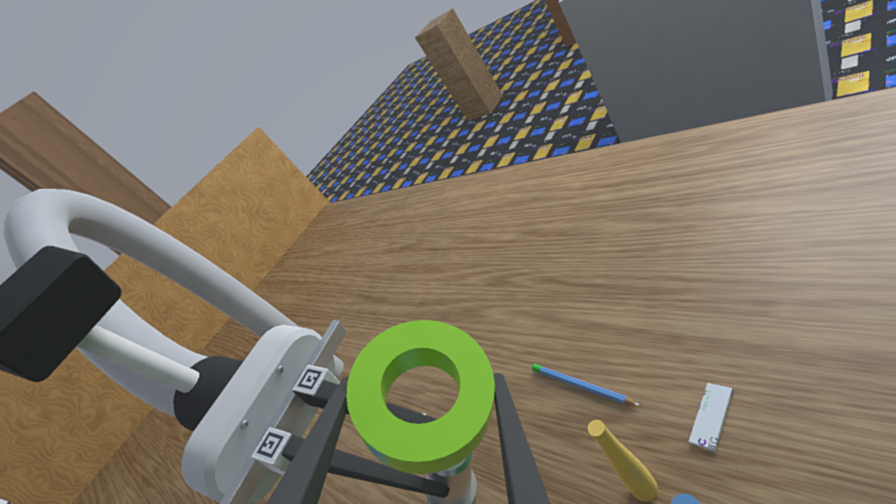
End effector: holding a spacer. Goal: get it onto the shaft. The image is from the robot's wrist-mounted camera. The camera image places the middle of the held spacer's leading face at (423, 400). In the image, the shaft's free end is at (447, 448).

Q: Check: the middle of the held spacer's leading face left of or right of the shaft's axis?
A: Left
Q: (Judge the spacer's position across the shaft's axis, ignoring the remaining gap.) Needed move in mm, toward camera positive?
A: 12.8 mm
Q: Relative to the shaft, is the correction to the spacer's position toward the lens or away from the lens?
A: Toward the lens
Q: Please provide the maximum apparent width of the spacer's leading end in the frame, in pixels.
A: 139 px
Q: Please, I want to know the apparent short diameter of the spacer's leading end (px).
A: 132 px
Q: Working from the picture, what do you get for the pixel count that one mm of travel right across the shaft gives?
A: 2.2
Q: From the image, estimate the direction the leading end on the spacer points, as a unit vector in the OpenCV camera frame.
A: [0.04, 0.63, 0.77]
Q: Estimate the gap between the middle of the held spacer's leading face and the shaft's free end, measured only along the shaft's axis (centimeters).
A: 2.58 cm
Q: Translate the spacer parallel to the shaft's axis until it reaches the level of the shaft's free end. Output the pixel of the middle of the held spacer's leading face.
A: (427, 422)
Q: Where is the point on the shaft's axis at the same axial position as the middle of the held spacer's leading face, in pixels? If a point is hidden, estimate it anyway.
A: (445, 428)
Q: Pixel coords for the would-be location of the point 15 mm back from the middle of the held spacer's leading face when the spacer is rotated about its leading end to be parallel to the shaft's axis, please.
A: (421, 385)
